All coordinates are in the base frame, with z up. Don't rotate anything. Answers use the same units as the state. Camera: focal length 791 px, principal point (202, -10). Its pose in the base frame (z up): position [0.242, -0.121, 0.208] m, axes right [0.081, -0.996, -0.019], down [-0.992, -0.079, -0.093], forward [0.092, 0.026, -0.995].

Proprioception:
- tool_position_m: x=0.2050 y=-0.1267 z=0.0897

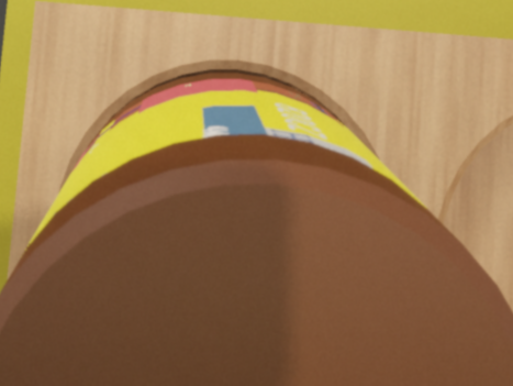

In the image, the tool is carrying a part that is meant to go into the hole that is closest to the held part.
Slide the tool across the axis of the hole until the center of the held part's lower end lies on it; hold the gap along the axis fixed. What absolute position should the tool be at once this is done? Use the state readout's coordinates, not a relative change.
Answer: x=0.2027 y=-0.1273 z=0.0897
